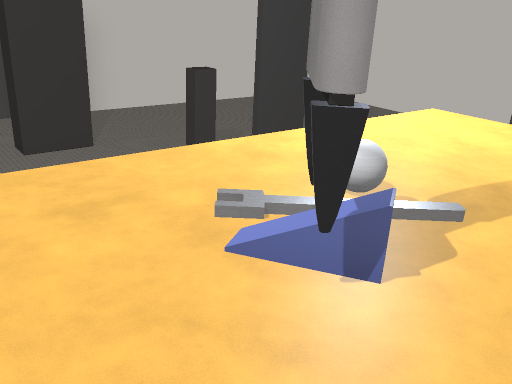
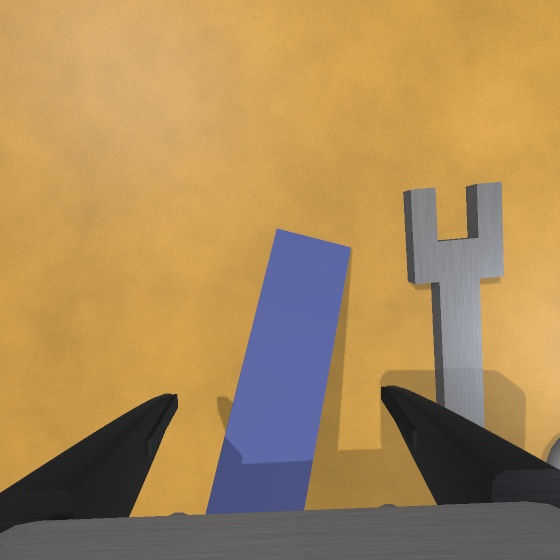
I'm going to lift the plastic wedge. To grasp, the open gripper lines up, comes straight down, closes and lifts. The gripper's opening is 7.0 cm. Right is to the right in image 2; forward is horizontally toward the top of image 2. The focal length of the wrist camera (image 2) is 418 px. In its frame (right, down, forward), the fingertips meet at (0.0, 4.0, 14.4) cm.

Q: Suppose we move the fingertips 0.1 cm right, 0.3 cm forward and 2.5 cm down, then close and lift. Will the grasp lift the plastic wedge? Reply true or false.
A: true

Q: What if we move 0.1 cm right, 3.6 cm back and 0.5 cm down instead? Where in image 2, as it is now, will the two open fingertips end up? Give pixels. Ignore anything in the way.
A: (187, 490) and (378, 482)

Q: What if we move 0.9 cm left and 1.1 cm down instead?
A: (159, 388) and (348, 381)

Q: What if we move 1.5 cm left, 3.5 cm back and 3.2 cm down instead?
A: (162, 450) and (325, 444)

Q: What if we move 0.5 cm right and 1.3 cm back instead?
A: (194, 437) and (394, 429)

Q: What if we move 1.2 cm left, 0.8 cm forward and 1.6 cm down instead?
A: (153, 364) and (338, 357)

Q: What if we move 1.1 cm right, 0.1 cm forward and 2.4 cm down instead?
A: (218, 374) and (392, 368)

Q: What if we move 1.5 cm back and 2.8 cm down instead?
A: (194, 408) and (363, 401)
